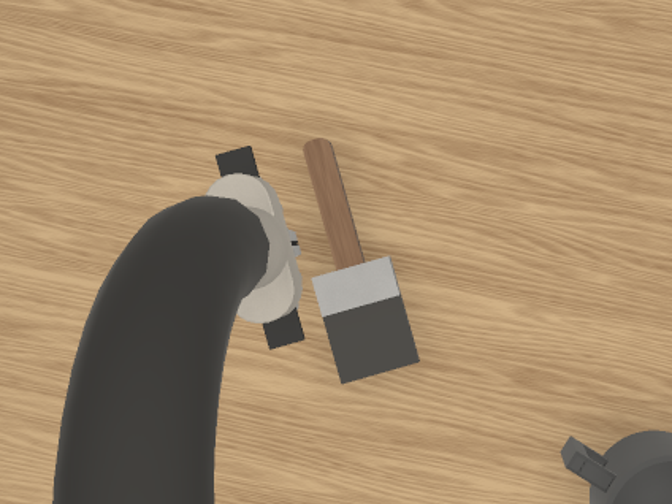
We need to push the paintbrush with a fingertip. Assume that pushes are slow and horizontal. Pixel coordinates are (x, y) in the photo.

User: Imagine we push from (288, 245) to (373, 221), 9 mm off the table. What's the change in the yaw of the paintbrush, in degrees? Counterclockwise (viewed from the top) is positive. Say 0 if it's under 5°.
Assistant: -28
